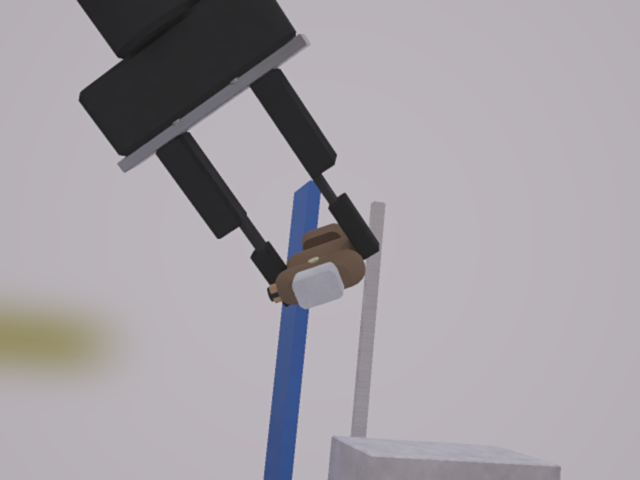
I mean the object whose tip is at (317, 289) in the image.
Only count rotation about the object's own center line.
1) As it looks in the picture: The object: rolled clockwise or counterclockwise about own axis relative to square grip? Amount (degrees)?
clockwise, 13°
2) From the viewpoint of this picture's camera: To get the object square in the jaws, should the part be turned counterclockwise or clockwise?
counterclockwise
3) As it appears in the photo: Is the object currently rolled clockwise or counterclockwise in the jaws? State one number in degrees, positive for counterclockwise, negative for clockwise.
-13
